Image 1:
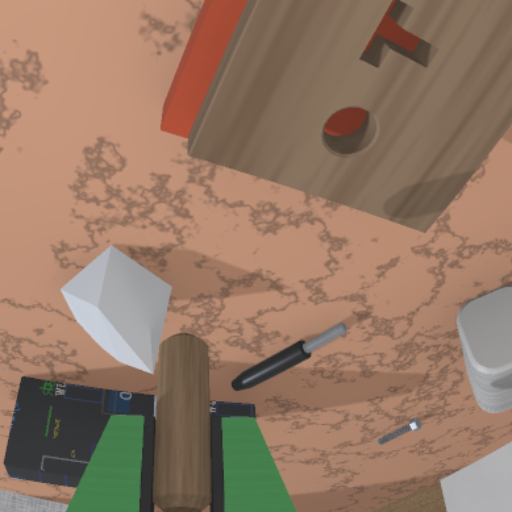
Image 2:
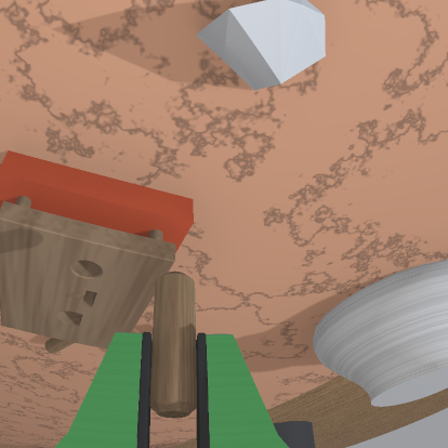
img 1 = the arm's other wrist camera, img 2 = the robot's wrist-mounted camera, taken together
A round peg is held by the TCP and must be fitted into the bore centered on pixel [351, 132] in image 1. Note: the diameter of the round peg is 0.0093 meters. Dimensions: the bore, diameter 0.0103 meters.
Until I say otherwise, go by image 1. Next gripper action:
Move the round peg 37 mm right and 24 mm toward the camera. Then slide it straight in.
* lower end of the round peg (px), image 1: x=184, y=341
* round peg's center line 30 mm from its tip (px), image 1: x=182, y=496
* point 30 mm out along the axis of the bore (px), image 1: x=401, y=248
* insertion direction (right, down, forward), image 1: [-0.01, -0.68, 0.73]
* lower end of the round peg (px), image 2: x=175, y=278
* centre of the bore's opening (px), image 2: x=86, y=270
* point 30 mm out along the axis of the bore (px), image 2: x=73, y=351
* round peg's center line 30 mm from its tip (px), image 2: x=173, y=402
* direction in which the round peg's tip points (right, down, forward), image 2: [-0.01, -0.68, 0.73]
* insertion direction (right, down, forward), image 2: [-0.01, -0.68, 0.73]
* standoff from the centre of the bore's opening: 23 mm
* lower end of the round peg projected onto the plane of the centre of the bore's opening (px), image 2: x=176, y=206
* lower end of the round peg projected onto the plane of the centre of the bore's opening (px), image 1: x=185, y=253
